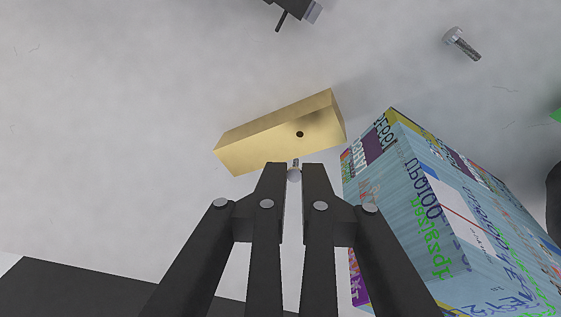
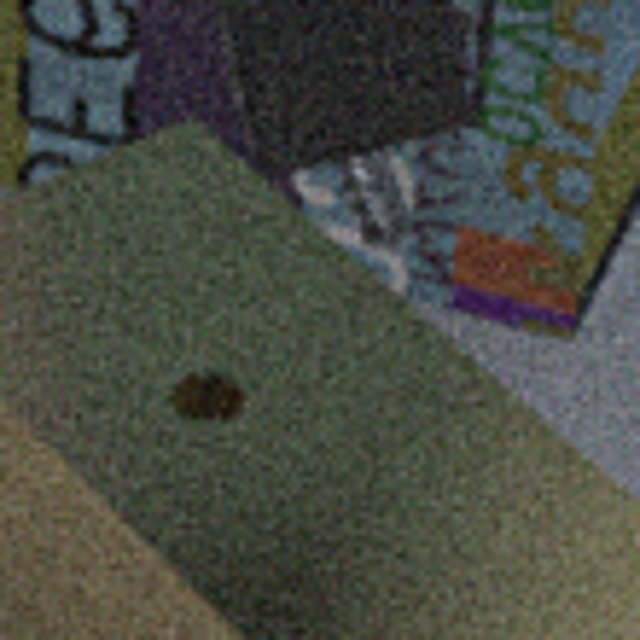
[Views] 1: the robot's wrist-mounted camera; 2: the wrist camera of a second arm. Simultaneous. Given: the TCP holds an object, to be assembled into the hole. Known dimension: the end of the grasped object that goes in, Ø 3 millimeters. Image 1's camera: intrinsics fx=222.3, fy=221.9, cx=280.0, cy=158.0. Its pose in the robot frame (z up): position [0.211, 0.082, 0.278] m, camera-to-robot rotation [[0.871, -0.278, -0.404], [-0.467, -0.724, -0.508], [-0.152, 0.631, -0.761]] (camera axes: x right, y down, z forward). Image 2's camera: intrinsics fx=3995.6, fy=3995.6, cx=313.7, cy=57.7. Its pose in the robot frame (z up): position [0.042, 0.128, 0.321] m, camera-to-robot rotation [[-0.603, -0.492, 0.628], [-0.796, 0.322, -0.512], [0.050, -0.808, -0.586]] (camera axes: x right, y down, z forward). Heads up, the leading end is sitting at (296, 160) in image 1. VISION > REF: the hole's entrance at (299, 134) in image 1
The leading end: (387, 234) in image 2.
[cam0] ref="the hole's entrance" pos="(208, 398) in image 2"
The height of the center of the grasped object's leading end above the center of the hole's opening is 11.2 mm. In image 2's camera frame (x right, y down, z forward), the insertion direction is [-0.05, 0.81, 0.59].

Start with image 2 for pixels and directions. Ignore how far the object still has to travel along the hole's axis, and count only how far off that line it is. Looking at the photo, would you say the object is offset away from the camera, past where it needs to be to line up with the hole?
Yes
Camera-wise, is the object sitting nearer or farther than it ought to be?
farther
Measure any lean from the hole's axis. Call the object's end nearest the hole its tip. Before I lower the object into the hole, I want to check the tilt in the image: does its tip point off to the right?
Yes
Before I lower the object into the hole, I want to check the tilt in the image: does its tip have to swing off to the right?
No
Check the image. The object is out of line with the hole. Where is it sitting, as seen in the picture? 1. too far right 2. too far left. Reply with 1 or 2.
1
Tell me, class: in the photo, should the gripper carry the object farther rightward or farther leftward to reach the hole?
It should carry it farther leftward.
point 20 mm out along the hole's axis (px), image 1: (296, 157)
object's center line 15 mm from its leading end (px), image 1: (294, 172)
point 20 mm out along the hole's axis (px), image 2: (221, 107)
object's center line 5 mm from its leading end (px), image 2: (363, 164)
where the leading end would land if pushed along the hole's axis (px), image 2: (375, 393)
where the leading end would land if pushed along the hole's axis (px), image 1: (298, 147)
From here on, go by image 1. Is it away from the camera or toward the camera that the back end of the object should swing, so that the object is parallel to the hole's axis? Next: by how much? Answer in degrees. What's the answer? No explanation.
away, 18°
